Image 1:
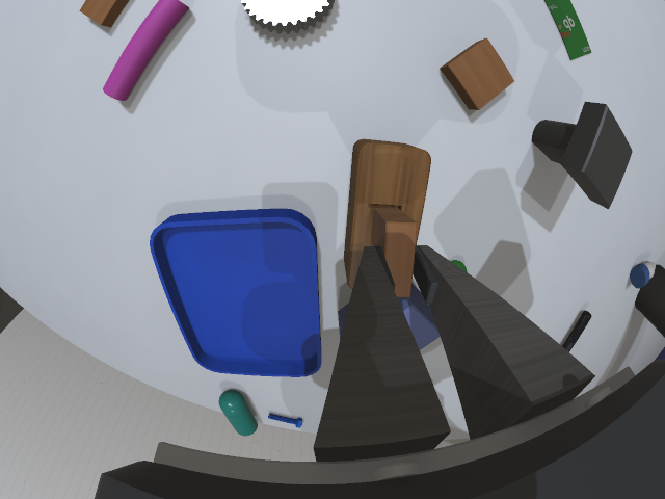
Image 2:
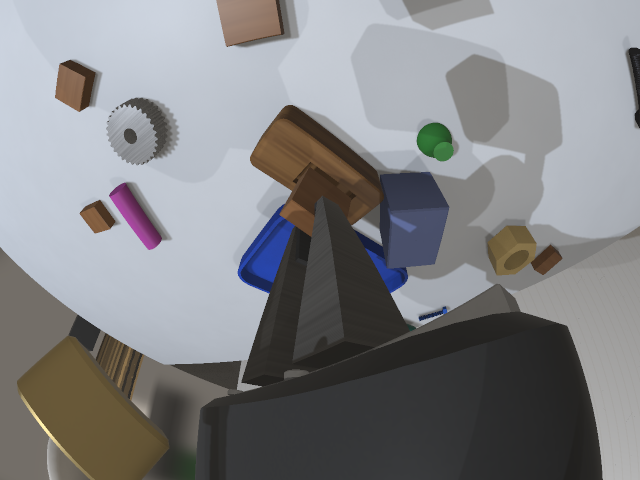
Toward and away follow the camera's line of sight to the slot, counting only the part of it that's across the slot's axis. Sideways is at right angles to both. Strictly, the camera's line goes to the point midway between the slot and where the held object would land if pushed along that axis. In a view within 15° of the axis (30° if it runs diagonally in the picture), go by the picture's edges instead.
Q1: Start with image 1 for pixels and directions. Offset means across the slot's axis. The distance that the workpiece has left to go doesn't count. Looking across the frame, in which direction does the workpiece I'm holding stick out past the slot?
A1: To the right.
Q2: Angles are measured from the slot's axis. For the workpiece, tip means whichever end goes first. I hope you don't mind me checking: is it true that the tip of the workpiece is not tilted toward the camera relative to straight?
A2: Yes
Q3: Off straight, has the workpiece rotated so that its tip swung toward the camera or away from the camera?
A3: Away from the camera
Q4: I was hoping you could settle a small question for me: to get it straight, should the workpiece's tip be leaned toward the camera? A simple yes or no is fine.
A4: Yes
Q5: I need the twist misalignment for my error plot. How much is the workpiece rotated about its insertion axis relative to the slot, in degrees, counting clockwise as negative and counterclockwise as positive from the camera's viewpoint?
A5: 3.6°
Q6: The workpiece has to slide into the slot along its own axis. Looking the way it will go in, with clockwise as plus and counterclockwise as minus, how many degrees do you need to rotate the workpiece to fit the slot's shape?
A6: +3.6°
